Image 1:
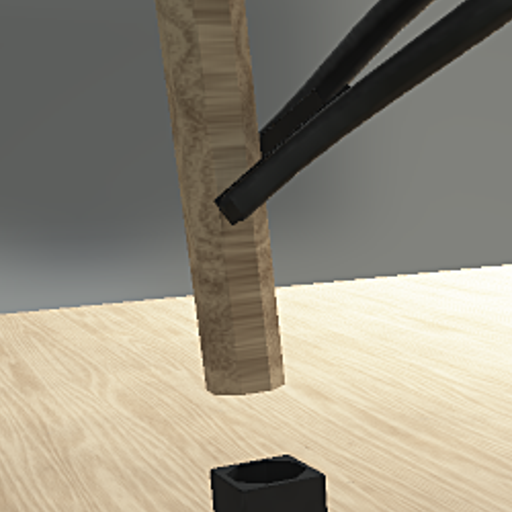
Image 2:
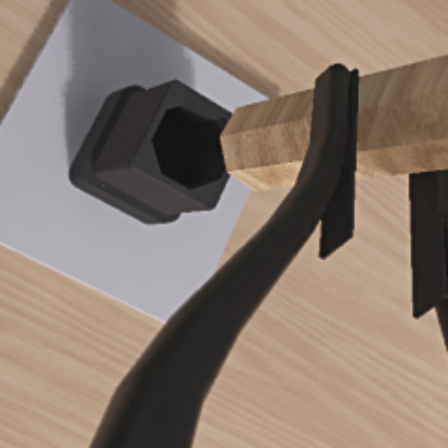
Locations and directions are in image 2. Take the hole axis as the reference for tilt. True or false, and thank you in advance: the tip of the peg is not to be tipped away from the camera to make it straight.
False

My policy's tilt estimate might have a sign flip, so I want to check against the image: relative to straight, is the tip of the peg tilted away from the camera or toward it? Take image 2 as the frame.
The tip is tilted toward the camera.

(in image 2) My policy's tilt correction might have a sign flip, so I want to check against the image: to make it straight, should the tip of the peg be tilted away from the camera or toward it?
The tip should be tilted away from the camera.

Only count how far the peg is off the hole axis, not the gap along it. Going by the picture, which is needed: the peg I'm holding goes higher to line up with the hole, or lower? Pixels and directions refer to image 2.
higher

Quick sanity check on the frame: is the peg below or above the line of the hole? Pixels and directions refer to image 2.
Below

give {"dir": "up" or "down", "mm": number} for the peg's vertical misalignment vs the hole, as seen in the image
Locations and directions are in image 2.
{"dir": "down", "mm": 3.0}

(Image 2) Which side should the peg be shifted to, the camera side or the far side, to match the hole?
The camera side, 5.2 mm.
